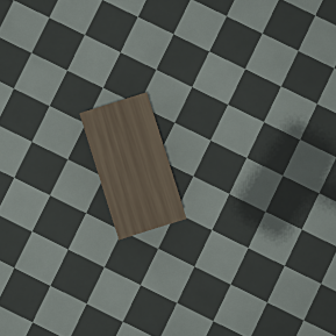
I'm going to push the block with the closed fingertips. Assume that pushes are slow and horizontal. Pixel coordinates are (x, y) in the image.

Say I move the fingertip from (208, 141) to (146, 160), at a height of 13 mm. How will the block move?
It slides along with almost no turn.
